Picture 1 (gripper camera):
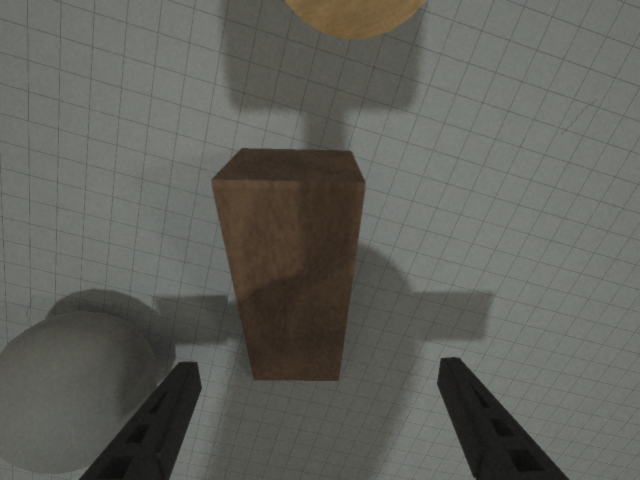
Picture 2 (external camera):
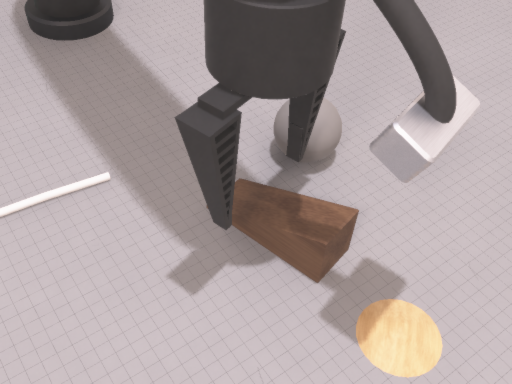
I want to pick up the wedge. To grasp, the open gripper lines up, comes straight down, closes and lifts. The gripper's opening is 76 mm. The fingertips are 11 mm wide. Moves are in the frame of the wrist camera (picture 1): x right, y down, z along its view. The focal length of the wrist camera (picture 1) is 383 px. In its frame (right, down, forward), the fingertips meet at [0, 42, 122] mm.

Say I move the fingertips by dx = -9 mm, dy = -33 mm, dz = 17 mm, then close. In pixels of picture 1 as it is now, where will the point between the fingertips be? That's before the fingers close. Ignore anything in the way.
[293, 266]

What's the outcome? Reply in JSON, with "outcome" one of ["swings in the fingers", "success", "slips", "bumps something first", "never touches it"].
{"outcome": "success"}

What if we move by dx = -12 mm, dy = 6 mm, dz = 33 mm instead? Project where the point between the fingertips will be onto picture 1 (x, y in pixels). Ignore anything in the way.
[291, 359]

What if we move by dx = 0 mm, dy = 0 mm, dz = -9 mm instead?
[319, 383]
